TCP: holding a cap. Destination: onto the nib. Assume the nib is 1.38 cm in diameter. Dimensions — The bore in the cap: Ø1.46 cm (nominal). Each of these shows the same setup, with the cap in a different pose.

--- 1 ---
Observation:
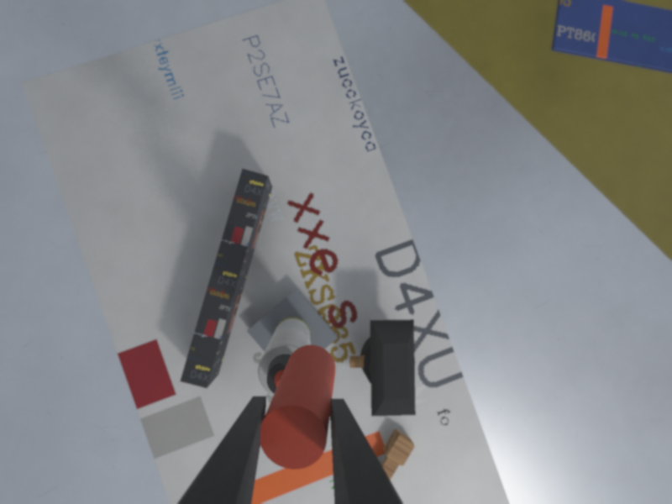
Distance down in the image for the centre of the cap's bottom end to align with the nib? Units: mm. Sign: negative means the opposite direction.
+6.8

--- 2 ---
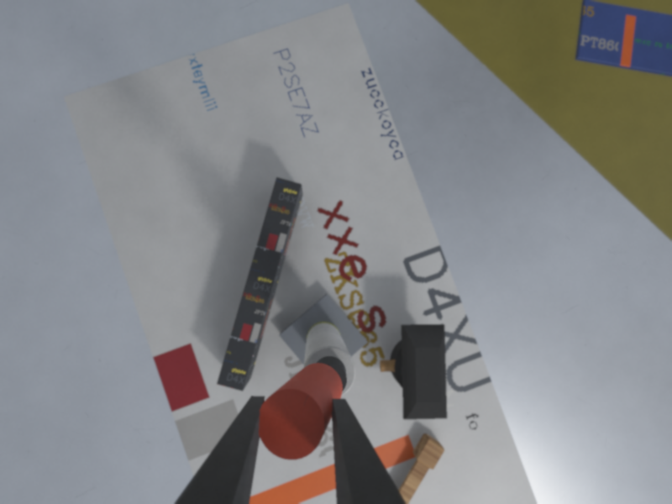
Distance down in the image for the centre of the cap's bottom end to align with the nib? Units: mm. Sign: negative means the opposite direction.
+1.5

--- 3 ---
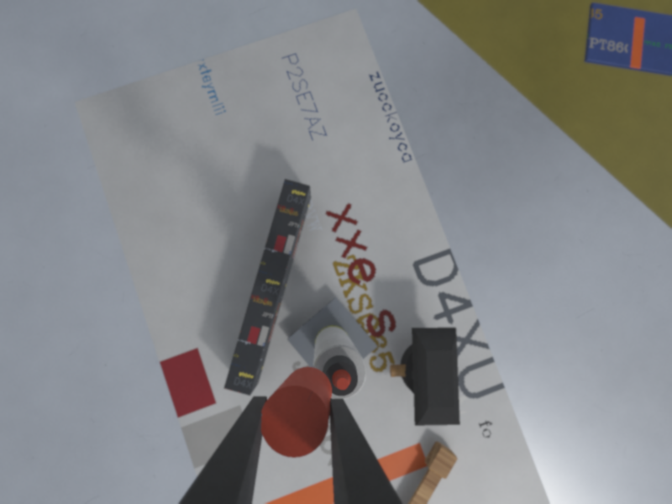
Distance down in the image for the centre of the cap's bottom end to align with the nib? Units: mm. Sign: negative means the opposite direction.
-1.8

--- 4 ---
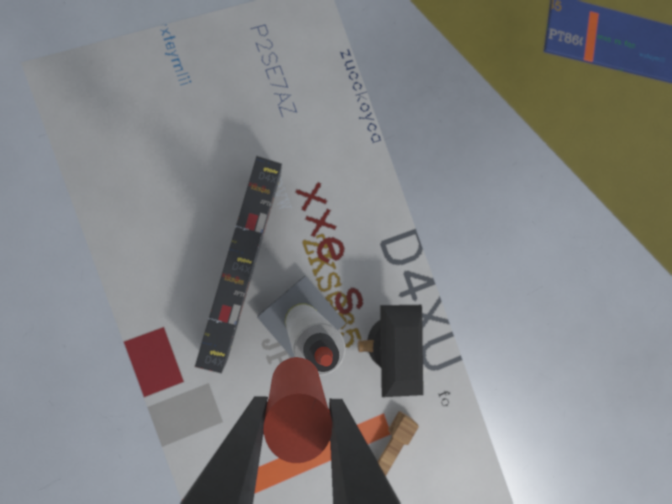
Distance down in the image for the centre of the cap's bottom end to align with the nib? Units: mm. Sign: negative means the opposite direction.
-5.2

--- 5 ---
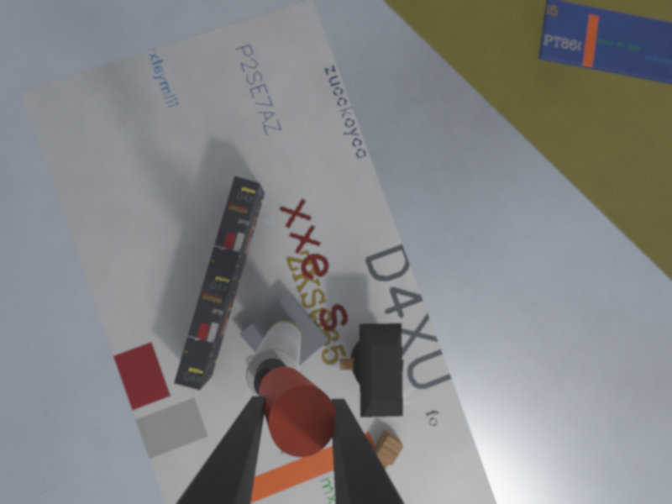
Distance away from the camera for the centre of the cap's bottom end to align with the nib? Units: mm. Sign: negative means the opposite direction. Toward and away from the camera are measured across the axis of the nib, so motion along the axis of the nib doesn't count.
+3.5
